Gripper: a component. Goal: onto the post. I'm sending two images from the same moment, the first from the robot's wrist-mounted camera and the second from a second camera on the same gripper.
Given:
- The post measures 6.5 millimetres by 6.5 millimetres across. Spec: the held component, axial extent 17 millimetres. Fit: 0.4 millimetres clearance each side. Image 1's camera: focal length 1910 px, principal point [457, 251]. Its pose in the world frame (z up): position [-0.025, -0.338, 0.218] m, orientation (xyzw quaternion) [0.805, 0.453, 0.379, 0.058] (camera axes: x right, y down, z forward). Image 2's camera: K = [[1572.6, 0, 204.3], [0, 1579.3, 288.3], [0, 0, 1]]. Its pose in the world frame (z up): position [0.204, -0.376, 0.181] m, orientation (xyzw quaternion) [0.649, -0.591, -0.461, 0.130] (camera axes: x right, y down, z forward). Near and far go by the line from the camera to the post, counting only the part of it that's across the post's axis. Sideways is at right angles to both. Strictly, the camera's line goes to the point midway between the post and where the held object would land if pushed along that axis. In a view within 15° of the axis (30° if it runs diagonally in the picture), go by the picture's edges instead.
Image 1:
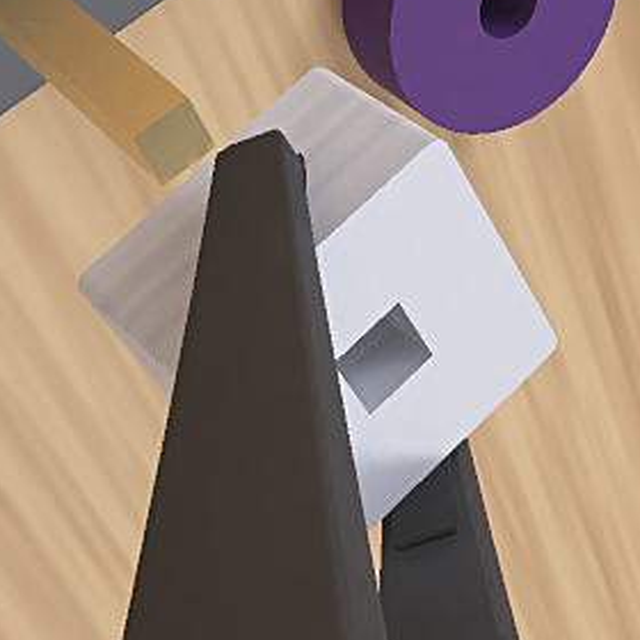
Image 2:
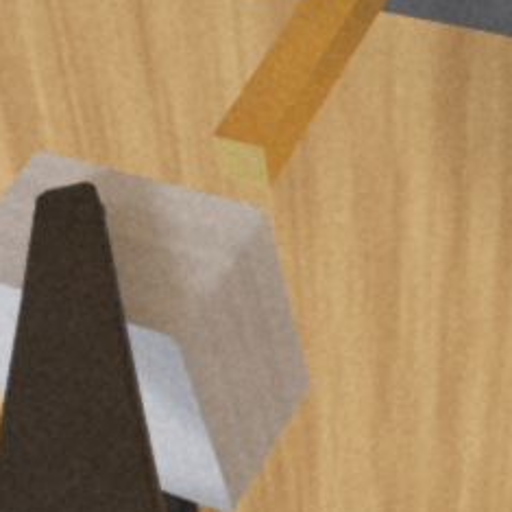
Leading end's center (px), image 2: [175, 271]
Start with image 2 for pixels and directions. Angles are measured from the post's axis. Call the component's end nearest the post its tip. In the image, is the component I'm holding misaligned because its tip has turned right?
Yes
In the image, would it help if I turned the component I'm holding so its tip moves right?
No
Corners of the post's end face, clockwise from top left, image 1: [132, 138], [188, 97], [216, 146], [162, 186]
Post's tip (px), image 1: [175, 142]
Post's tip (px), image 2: [241, 162]
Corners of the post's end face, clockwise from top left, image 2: [211, 135], [263, 148], [269, 189], [219, 176]
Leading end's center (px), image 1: [271, 271]
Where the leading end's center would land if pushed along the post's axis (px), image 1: [170, 180]
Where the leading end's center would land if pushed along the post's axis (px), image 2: [255, 146]
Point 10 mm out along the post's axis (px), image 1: [225, 186]
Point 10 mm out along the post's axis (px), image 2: [201, 223]
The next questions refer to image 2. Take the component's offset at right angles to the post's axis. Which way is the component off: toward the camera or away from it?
Toward the camera, 4 mm.
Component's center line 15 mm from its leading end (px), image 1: [368, 347]
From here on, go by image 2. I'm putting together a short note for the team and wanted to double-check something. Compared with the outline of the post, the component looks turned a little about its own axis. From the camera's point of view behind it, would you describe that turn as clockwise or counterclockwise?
Counterclockwise
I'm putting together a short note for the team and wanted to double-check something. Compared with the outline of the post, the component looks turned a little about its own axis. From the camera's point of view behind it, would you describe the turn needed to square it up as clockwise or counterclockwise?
Clockwise
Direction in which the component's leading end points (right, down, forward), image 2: [0.49, -0.70, 0.52]
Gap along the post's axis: 20 mm
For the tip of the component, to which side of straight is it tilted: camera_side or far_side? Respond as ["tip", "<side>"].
["tip", "camera_side"]
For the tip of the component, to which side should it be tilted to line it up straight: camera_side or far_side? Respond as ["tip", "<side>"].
["tip", "far_side"]
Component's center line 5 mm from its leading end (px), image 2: [151, 305]
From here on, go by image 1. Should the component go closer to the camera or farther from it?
Closer
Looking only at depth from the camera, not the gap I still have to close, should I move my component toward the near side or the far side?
Toward the near side.
